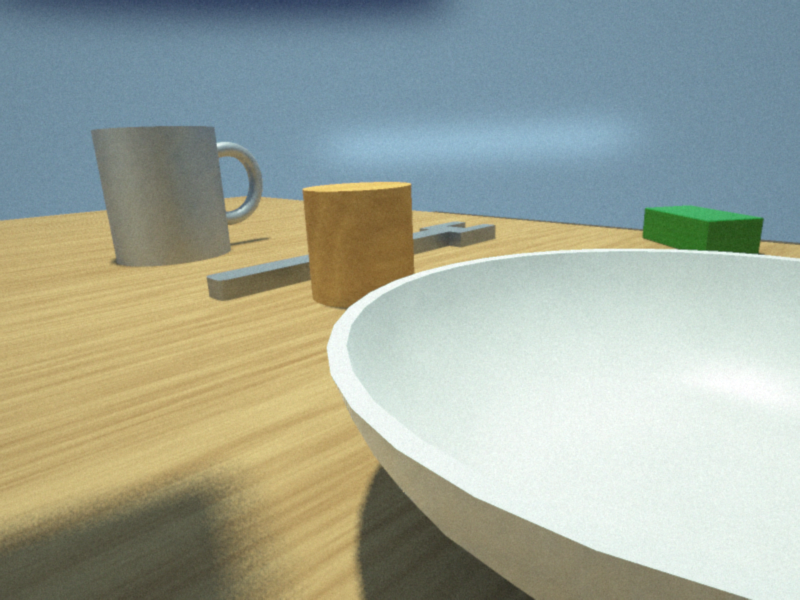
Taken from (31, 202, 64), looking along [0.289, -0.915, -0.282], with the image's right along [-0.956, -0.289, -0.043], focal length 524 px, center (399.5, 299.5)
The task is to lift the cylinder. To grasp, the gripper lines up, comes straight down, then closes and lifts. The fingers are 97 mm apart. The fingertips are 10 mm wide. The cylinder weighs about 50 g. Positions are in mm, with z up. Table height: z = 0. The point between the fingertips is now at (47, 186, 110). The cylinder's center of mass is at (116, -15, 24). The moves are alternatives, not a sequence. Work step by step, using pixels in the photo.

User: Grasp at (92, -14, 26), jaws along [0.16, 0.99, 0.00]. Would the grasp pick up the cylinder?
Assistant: Open fingertips: (354, 260) and (452, 221)
Their height above the table: 26 mm
Way in: clear.
The fingers overlap it by 22 mm from their tips.
They meet a corner or a slope.
That's too steep for friction to hold.
Answer: No

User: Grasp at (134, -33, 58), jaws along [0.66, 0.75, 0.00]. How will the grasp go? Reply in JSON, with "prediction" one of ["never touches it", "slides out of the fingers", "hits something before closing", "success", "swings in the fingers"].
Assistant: Open fingertips: (231, 169) and (420, 157)
Their height above the table: 58 mm
Way in: clear.
Between the pads: nothing. They close 10 mm short of it.
Answer: {"prediction": "never touches it"}

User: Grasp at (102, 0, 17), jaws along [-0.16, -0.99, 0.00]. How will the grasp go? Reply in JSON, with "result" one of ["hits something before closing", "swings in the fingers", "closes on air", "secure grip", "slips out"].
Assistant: Open fingertips: (314, 296) and (427, 244)
Their height above the table: 17 mm
Way in: clear.
The fingers overlap it by 31 mm from their tips.
They meet a corner or a slope.
That's too steep for friction to hold.
Answer: {"result": "slips out"}

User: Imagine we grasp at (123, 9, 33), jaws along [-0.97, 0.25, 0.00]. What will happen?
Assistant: Open fingertips: (239, 225) and (428, 236)
Their height above the table: 33 mm
Way in: clear.
The fingers overlap it by 15 mm from their tips.
They only catch its edge, so the first finger pushes it aside.
Answer: A finger catches its edge, and pushes it aside.

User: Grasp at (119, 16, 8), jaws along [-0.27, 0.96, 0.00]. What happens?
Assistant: Open fingertips: (305, 337) and (344, 268)
Their height above the table: 8 mm
Way in: a finger hits the cylinder at (349, 184).
Answer: A finger hits the cylinder on the way in.
